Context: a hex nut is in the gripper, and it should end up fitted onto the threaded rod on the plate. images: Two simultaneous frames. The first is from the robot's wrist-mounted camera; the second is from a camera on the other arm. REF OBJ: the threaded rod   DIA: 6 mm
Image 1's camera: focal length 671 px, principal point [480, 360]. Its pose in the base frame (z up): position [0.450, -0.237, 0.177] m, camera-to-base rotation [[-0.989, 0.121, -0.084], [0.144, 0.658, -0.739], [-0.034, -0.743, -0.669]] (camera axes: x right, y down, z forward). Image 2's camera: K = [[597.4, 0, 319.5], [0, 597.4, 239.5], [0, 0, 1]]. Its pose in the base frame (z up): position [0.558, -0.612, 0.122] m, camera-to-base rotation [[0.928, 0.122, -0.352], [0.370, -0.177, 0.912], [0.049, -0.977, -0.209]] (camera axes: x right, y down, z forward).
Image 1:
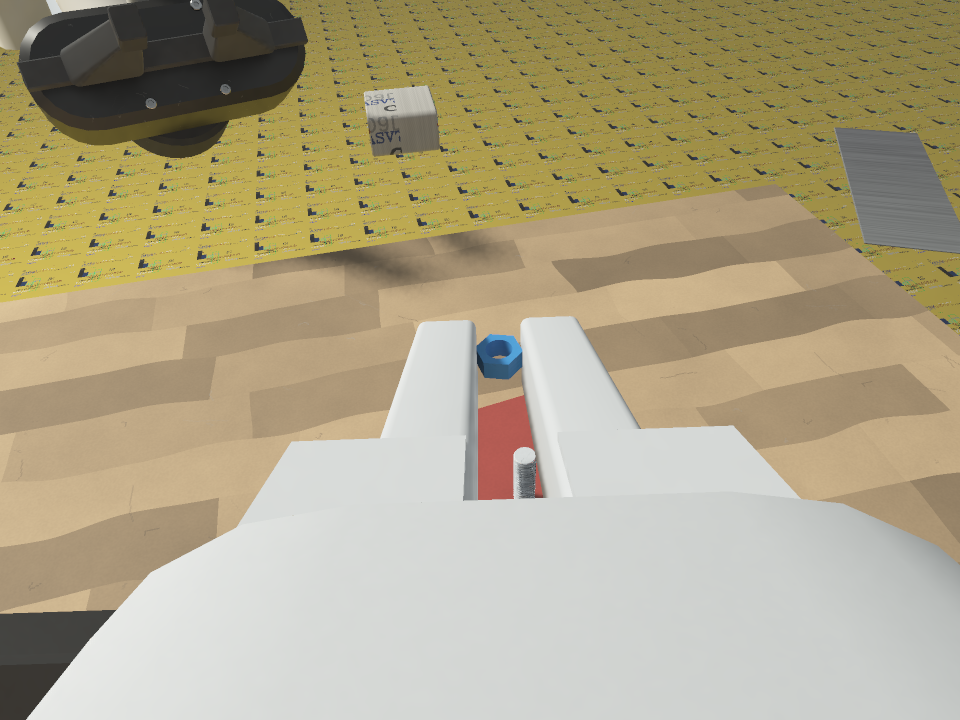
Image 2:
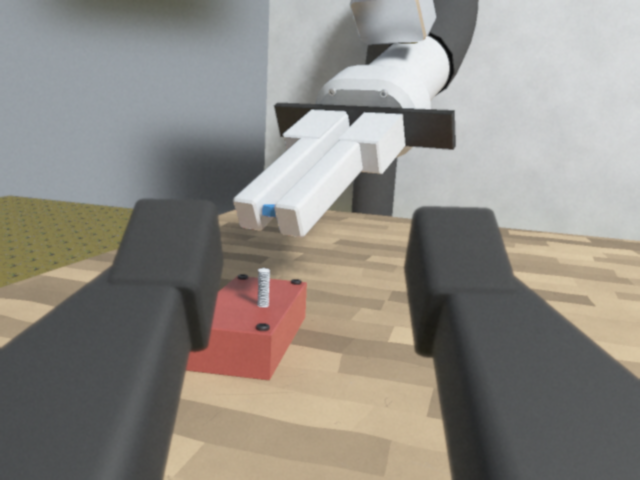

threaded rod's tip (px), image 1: [525, 455]
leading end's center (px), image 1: [499, 364]
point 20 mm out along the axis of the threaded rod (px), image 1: [525, 400]
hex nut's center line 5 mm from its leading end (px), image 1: [498, 349]
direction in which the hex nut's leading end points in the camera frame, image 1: [0.05, 0.72, 0.70]
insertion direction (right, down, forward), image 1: [0.03, 0.74, 0.67]
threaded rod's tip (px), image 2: [263, 270]
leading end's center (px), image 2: [272, 215]
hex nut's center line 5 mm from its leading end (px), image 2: [273, 205]
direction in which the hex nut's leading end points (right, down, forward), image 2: [-0.08, 0.98, 0.18]
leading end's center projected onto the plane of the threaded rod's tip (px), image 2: [270, 273]
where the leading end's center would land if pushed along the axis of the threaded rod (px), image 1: [501, 447]
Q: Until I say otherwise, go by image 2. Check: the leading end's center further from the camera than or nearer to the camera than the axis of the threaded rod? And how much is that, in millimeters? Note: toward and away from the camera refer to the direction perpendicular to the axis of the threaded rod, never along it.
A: nearer, 6 mm
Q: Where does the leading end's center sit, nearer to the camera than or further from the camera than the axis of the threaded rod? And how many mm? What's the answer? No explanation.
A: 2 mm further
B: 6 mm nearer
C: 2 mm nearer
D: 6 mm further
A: B
